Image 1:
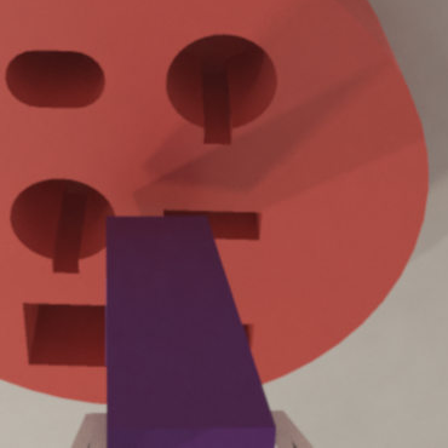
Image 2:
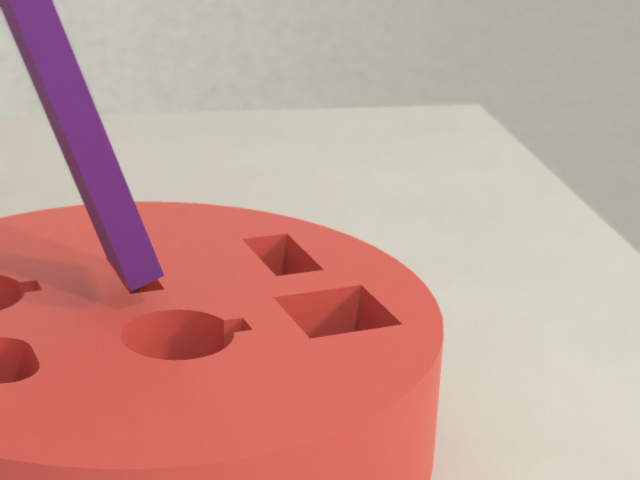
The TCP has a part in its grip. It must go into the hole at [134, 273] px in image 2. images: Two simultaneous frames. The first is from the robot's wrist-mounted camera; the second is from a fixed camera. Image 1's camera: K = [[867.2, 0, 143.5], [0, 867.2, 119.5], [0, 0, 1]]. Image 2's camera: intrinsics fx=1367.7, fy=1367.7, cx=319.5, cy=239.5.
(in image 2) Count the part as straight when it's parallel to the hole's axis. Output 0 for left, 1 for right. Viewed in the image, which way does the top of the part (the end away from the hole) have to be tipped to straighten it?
1

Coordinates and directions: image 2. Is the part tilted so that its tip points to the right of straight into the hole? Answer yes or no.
yes

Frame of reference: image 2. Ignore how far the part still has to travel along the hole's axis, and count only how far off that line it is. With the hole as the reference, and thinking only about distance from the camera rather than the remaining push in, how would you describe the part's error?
Closer to the camera than the target

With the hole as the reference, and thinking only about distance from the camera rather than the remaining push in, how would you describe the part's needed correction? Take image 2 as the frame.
Further from the camera
